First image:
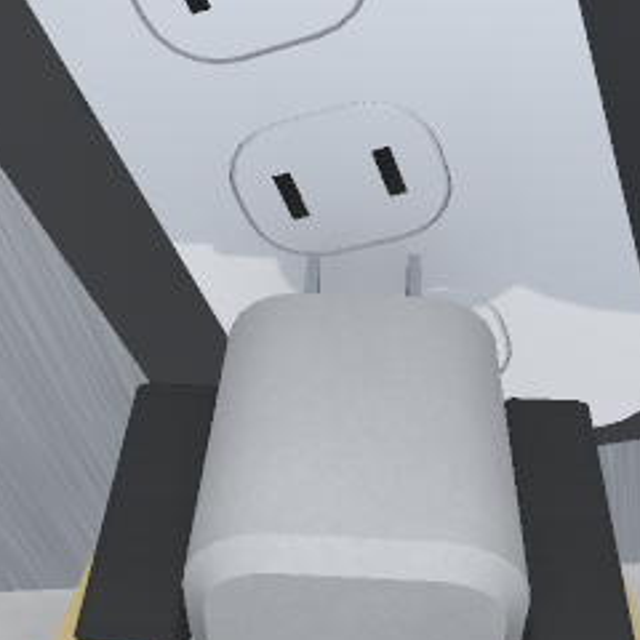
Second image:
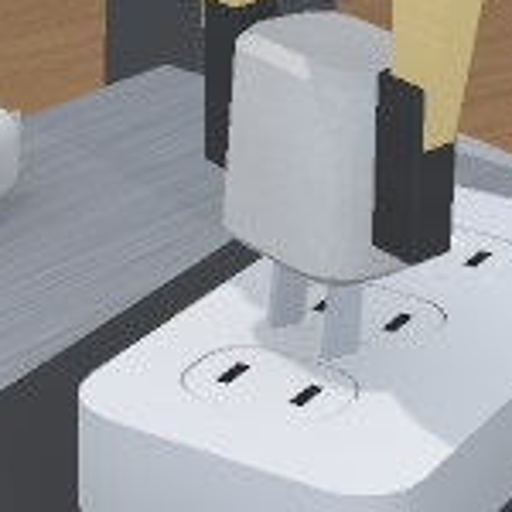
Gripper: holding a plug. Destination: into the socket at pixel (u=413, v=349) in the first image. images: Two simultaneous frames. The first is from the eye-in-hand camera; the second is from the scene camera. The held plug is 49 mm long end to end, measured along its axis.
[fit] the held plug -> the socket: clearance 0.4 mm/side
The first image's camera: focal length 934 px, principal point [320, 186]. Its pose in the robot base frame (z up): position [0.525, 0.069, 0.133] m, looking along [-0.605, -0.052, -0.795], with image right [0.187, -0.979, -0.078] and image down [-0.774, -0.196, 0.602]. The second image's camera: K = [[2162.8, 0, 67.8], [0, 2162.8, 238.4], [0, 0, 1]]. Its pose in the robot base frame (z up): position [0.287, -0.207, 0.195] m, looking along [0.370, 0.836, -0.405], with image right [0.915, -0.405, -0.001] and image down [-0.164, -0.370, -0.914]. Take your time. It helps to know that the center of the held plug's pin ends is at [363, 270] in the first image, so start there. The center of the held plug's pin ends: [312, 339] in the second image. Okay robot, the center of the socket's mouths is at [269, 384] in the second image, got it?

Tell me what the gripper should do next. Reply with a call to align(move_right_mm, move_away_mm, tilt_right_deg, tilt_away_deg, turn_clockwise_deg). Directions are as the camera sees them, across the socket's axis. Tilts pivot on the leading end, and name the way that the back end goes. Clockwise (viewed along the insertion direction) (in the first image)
align(6.9, 14.8, -1, 2, -20)
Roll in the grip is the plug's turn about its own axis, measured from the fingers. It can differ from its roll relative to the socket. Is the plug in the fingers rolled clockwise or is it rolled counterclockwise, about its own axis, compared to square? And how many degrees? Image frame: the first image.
0°
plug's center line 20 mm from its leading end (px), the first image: [360, 386]
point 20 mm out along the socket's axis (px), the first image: [413, 470]
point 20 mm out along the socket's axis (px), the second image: [274, 263]
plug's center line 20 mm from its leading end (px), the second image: [322, 222]
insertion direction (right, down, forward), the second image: [0.00, 0.91, 0.40]
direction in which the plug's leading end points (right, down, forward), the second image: [-0.04, 0.91, 0.40]
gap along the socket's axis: 0.4 mm
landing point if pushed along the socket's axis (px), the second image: [311, 341]
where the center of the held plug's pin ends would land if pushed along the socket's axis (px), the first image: [363, 268]
